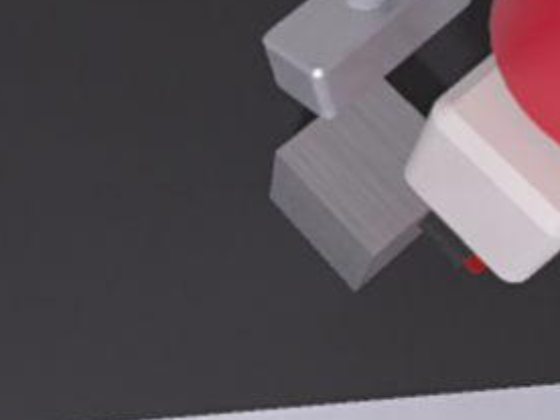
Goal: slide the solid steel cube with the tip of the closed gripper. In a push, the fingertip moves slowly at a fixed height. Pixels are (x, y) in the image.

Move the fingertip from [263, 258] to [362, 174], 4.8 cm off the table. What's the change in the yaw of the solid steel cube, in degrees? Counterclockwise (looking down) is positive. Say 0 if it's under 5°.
0
